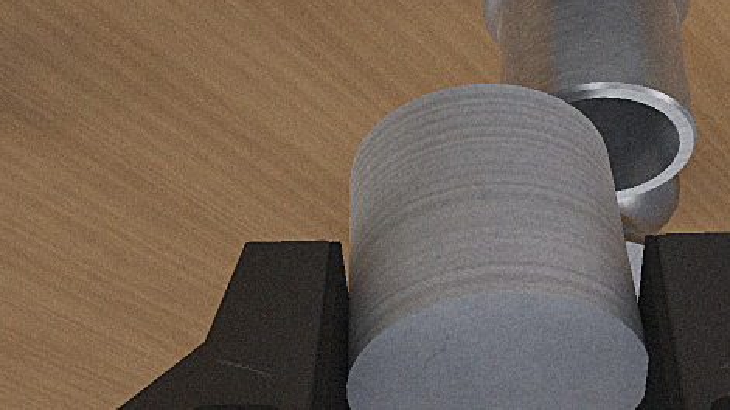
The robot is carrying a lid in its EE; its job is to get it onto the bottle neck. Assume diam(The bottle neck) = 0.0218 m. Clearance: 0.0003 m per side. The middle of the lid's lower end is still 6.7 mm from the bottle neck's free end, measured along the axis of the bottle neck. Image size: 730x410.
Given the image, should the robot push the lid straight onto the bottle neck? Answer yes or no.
No. Tilt the lid's back end 4° to the left and 7° away from the viewer, pivoting on its leading end. Move the lid 13.0 mm to the right and 5.3 mm away from the viewer. Then slide it straight on.
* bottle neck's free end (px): (599, 147)
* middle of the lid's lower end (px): (480, 175)
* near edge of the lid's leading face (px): (469, 82)
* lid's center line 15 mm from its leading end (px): (490, 292)
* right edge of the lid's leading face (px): (608, 163)
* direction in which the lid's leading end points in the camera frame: [-0.06, -0.63, 0.77]
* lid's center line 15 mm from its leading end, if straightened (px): (482, 303)
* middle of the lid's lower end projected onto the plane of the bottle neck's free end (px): (479, 124)
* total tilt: 8°
